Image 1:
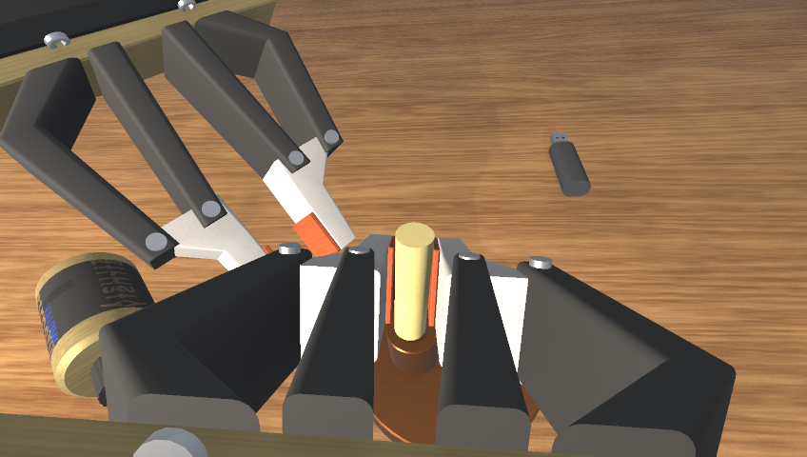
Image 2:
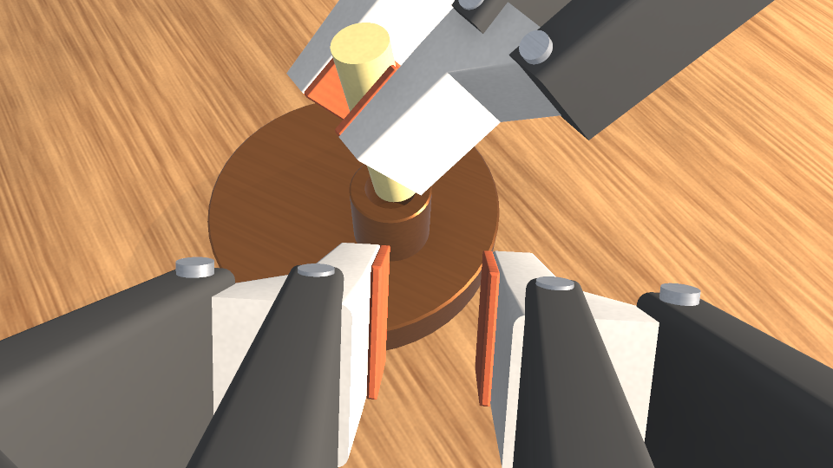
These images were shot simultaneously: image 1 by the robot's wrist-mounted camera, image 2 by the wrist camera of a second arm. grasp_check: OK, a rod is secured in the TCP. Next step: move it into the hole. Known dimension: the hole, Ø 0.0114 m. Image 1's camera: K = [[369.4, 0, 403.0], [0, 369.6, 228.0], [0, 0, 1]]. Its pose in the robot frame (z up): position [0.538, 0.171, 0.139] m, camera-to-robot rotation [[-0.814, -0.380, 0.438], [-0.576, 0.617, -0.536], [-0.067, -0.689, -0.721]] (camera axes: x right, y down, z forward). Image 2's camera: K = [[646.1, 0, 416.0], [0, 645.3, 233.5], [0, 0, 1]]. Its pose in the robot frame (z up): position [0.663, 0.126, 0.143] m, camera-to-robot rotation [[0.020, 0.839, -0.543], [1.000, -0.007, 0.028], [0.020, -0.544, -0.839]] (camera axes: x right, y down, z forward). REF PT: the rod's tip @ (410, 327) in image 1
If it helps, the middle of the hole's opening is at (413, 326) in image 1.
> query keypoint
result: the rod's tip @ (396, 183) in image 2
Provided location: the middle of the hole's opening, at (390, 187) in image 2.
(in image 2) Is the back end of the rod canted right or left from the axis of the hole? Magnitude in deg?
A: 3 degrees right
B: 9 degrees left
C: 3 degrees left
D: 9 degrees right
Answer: B

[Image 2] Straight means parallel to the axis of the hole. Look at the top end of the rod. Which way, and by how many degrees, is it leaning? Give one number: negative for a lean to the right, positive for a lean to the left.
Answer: +9°

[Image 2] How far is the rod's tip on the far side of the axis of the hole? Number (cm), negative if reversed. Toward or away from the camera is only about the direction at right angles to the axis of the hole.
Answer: -0.02
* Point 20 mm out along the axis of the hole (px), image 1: (409, 292)
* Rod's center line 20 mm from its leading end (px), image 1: (412, 285)
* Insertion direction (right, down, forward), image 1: [0.07, 0.69, 0.72]
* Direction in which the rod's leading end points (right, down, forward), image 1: [-0.02, 0.78, 0.63]
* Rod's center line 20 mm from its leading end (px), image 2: (380, 120)
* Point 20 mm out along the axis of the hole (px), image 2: (389, 126)
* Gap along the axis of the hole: 0.19 cm
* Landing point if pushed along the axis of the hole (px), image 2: (396, 188)
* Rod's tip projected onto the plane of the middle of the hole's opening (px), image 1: (410, 329)
